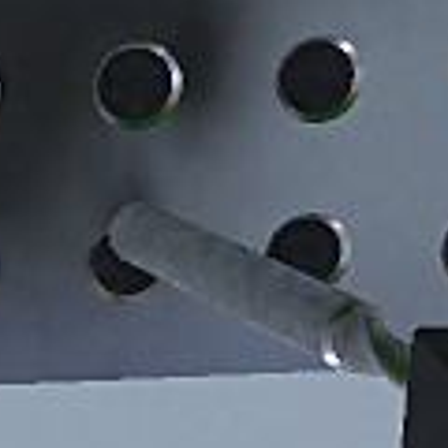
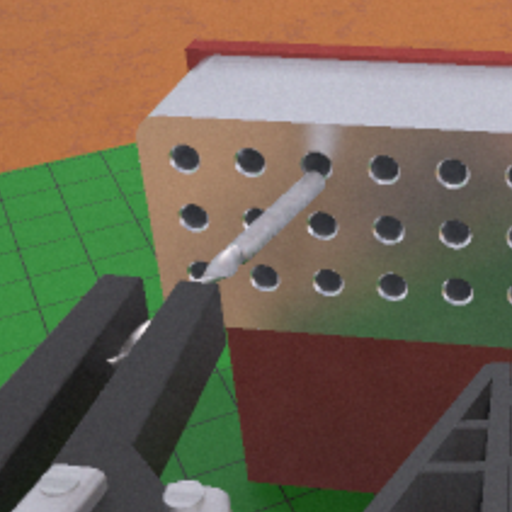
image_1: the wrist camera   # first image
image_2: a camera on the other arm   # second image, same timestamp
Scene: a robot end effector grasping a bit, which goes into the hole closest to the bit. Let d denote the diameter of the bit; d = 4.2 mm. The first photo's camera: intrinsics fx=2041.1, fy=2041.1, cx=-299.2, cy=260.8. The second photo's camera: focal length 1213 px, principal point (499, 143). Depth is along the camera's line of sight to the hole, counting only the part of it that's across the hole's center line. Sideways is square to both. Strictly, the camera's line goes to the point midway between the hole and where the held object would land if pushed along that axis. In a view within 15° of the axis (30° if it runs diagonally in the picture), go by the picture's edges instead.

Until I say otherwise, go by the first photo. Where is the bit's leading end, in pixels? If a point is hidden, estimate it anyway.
(133, 230)

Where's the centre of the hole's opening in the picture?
(130, 262)

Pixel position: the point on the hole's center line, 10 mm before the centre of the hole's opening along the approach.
(169, 309)

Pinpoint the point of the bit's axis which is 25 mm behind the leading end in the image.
(346, 332)

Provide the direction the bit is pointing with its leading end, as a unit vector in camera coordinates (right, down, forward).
[-0.29, -0.25, 0.92]

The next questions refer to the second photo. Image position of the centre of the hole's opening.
(316, 166)

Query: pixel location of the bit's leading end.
(316, 179)

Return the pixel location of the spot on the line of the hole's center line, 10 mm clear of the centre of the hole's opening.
(300, 192)

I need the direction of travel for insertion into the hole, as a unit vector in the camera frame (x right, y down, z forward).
[0.15, -0.45, 0.88]

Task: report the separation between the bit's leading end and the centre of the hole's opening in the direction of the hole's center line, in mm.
0.6 mm

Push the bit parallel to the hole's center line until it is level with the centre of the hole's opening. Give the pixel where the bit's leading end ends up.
(317, 178)

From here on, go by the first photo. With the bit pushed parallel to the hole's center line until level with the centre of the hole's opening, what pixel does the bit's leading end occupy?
(131, 228)

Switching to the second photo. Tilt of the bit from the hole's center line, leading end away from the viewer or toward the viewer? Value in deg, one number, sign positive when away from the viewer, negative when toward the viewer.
-9

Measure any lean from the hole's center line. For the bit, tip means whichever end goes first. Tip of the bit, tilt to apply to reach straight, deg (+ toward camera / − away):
-9°

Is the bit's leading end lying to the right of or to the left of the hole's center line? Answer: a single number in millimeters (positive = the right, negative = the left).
1.3

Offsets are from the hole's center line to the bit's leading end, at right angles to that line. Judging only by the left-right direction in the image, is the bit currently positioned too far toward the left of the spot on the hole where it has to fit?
No

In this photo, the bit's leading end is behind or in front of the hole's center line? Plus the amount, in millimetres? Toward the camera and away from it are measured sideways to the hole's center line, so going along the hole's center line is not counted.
behind, 2.1 mm

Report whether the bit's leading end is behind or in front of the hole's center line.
behind

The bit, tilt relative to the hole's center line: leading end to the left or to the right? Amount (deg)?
right, 11°

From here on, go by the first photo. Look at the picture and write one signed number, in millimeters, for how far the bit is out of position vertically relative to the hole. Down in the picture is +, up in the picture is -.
-2.5 mm

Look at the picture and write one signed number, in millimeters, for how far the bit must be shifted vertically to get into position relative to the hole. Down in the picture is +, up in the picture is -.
+2.5 mm
